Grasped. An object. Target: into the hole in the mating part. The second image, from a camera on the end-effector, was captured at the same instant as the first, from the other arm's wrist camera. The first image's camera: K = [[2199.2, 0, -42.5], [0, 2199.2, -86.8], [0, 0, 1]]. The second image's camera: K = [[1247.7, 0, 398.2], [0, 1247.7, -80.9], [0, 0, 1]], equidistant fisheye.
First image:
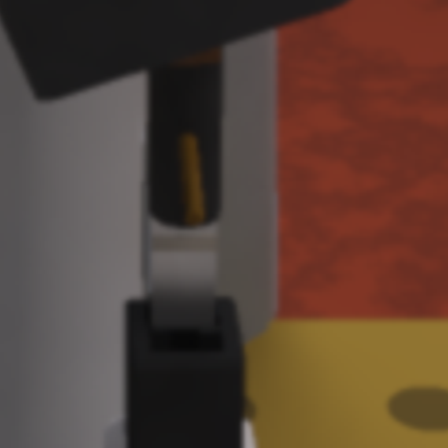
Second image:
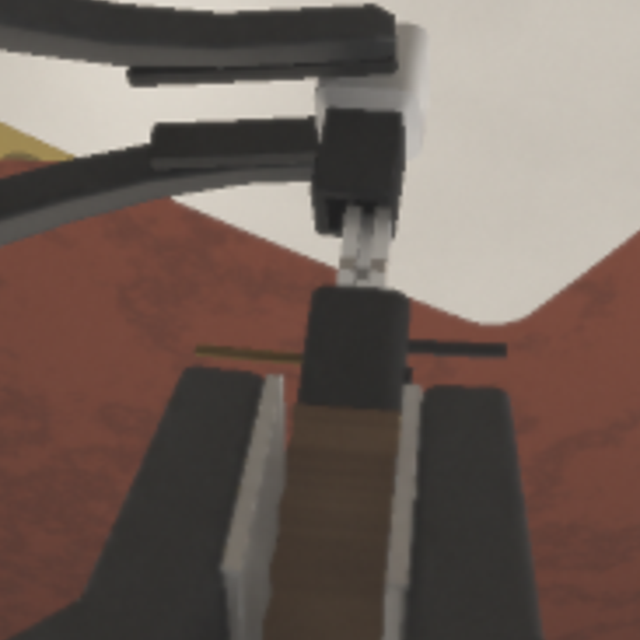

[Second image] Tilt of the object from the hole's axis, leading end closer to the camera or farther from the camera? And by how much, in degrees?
0°

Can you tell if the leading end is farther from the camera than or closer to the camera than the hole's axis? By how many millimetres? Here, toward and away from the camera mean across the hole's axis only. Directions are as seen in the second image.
Closer, 0.3 mm

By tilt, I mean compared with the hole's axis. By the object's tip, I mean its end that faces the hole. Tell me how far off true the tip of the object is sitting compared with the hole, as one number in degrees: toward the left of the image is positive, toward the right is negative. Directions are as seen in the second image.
3°

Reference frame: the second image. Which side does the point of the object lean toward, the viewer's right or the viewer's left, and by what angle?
The viewer's left, 3°
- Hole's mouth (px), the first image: [183, 328]
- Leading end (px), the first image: [182, 310]
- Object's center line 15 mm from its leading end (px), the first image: [184, 129]
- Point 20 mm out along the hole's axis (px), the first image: [188, 88]
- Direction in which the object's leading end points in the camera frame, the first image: [0.03, 0.91, 0.41]
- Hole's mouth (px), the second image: [352, 216]
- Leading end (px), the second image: [369, 219]
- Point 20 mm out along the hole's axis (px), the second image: [322, 388]
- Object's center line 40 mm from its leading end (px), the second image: [329, 600]
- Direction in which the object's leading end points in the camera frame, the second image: [0.07, -0.62, 0.78]
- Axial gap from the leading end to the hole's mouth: 0.3 mm
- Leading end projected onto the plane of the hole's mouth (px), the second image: [369, 217]
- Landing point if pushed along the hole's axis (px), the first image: [182, 313]

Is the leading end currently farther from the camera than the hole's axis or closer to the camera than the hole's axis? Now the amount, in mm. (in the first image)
Farther, 1.7 mm

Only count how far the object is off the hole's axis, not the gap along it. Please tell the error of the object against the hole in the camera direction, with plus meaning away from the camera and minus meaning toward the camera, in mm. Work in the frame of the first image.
+1.7 mm
